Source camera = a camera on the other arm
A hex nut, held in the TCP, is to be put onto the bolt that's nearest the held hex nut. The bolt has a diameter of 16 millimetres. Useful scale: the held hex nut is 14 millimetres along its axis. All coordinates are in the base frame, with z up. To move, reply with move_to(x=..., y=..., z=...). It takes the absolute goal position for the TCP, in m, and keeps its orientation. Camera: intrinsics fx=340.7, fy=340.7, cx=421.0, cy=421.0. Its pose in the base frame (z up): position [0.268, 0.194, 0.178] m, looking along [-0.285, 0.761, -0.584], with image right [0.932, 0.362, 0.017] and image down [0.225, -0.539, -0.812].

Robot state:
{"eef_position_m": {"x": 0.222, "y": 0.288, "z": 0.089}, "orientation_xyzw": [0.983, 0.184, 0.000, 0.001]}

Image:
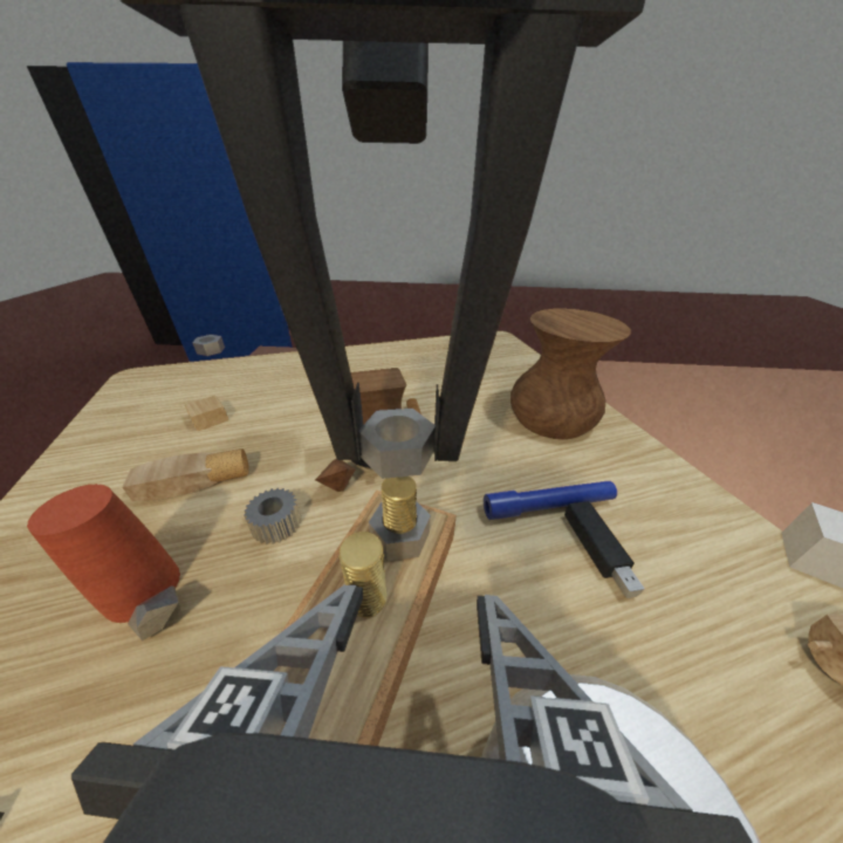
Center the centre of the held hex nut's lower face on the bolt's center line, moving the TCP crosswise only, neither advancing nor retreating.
move_to(x=0.222, y=0.288, z=0.089)
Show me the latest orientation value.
[0.983, 0.184, 0.000, 0.001]
